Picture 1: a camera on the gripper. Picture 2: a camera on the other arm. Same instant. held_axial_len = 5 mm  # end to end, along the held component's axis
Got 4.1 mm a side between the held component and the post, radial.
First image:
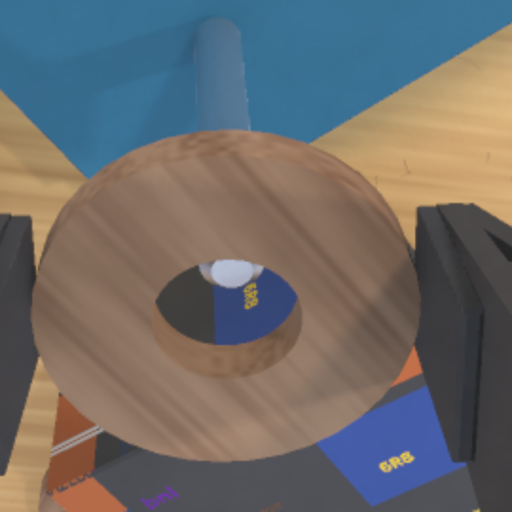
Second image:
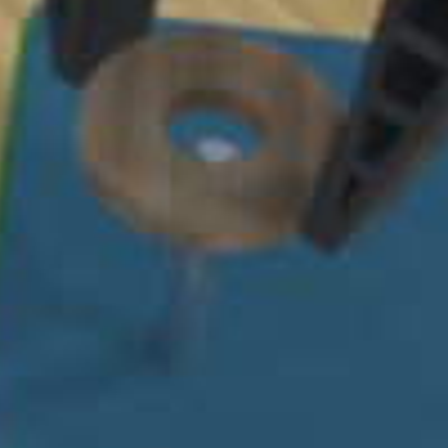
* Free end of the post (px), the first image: (232, 271)
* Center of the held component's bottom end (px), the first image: (226, 289)
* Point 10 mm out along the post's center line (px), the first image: (236, 341)
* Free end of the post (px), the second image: (216, 151)
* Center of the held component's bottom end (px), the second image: (208, 149)
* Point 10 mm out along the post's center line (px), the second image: (226, 106)
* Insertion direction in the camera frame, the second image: [-0.02, 0.55, 0.84]
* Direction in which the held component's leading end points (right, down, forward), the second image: [-0.05, 0.59, 0.80]
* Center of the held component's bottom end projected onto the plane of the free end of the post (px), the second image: (207, 154)
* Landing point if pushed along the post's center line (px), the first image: (225, 281)

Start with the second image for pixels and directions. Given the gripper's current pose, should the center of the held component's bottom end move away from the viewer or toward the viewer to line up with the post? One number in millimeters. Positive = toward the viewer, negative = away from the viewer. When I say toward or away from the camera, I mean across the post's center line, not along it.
-0.8

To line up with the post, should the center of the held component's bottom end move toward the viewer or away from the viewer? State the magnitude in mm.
Away, 0.8 mm

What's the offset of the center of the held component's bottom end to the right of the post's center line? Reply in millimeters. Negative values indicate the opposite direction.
-1.2

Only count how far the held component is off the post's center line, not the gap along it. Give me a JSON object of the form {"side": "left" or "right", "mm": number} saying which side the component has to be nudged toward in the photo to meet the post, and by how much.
{"side": "right", "mm": 1.2}

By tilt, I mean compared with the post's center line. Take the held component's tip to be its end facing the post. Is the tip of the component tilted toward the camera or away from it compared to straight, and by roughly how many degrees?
Toward the camera, 3.3°

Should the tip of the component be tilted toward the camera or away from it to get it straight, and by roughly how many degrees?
Away from the camera, 3.3°

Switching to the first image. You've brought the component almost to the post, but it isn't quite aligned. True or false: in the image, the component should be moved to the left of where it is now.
False

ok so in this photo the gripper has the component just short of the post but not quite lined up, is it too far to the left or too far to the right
too far to the left
